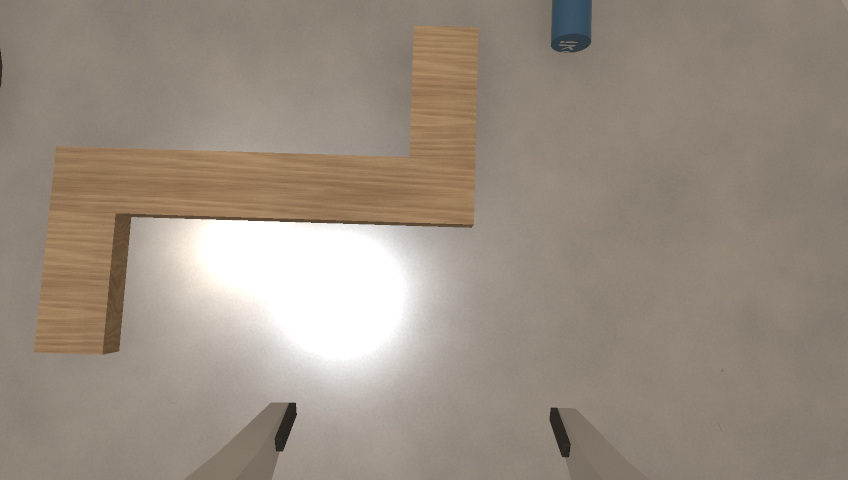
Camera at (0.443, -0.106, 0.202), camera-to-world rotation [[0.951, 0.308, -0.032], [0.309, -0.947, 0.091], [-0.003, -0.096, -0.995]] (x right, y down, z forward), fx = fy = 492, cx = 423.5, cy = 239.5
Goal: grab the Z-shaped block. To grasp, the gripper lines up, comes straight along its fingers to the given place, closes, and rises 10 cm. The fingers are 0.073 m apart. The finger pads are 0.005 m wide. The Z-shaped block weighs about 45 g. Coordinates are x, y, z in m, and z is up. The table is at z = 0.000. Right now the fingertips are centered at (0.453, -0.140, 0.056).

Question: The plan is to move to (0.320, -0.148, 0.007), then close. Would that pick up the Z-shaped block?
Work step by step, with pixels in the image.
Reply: Open fingertips: (2, 288) and (187, 292)
Their height above the table: 0.007 m
Way in: clear.
The fingers overlap it by 0.004 m from their tips.
Width at the pads: 0.025 m
Once gripped, the pads press on it head-on.
Weight: about 45 g
Center of mass: (267, 187)
The pads can hold that.
Answer: Yes

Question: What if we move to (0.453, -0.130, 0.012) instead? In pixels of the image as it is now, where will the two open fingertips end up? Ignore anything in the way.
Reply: (335, 353) and (528, 356)

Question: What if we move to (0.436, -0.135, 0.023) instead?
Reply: (278, 355) and (482, 358)

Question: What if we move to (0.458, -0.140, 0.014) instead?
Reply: (336, 384) and (533, 388)

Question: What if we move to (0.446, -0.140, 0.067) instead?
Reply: (261, 410) and (535, 415)

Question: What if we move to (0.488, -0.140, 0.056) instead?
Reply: (410, 446) and (665, 451)
